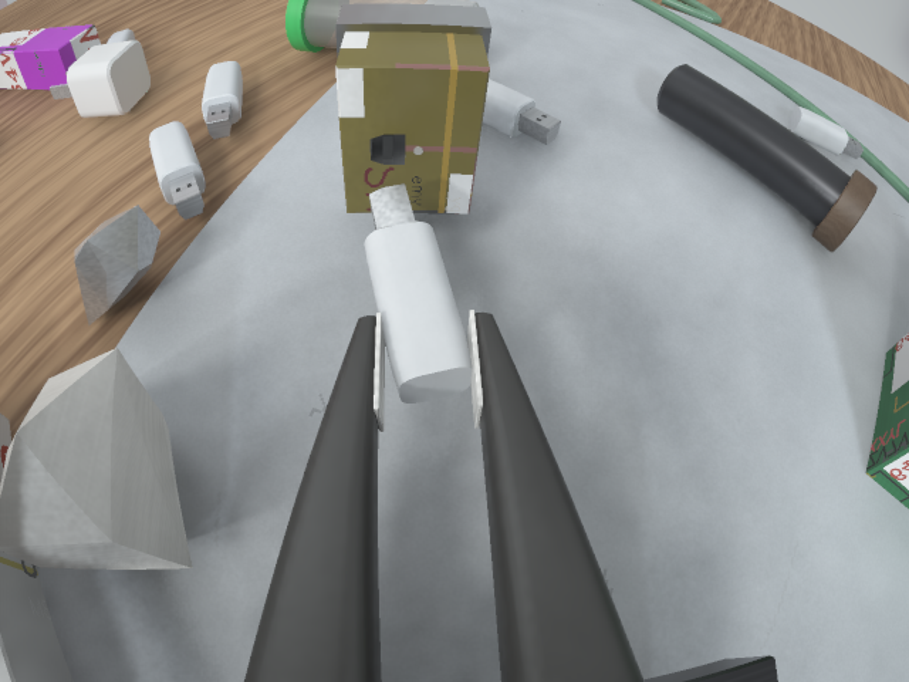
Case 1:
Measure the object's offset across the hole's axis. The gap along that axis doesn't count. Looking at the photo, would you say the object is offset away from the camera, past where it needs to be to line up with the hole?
Yes
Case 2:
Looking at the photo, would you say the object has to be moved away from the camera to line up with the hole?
No
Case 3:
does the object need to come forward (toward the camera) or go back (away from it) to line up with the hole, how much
forward, 4.4 mm
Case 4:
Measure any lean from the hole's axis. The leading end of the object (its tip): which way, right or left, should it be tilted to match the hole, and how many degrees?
Right, 13°
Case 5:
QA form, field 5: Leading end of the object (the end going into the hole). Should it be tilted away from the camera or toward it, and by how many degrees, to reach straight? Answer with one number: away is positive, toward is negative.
6°
